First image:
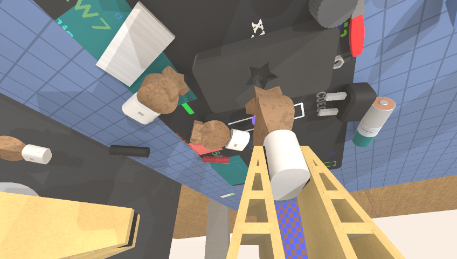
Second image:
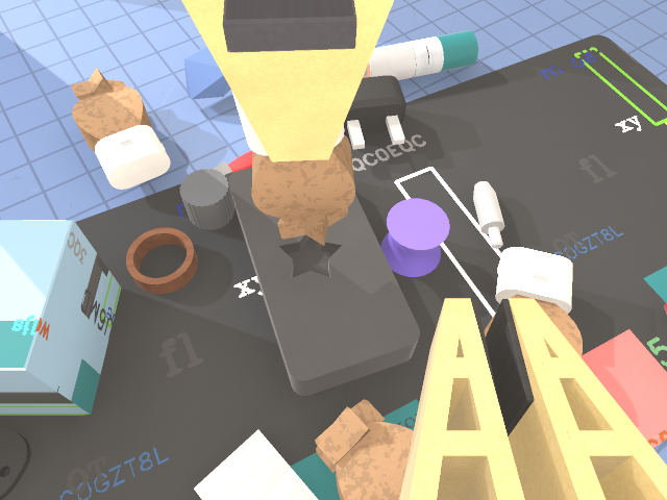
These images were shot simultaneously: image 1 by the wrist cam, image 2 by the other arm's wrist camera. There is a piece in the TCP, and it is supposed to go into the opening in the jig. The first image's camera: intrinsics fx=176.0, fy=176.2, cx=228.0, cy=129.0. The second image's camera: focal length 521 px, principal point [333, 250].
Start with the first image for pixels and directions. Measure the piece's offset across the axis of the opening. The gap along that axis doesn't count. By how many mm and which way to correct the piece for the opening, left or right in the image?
0.9 mm right
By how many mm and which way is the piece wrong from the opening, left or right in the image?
0.9 mm left
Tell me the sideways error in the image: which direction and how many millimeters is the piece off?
Left, 0.9 mm
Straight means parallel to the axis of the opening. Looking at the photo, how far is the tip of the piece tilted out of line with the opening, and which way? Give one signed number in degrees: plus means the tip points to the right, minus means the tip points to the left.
-2.0°
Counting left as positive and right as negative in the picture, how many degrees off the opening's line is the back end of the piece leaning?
-2.0°
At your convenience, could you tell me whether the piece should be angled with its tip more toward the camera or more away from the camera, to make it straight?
Toward
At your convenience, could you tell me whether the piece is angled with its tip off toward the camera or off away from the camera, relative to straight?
Away
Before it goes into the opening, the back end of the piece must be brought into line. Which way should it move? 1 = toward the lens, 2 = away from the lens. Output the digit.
2
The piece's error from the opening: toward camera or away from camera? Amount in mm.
Away from camera, 0.8 mm.
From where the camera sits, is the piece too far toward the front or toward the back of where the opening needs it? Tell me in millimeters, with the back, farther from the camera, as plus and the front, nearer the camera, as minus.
+0.8 mm
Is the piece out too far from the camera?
Yes
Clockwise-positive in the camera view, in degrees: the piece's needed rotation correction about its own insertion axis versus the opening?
-15.7°
